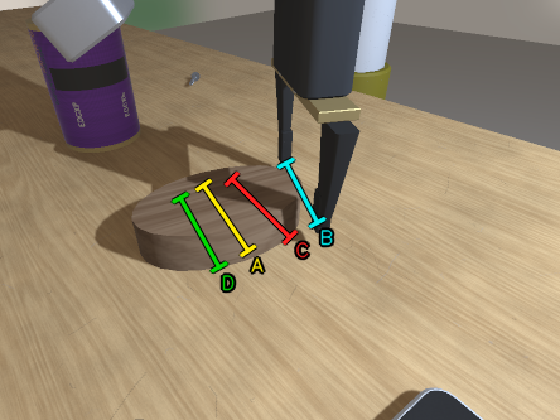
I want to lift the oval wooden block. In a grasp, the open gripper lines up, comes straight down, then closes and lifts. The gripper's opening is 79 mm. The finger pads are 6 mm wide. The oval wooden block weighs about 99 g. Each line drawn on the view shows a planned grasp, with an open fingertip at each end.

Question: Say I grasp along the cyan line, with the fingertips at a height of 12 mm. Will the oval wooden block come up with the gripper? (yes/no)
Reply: no
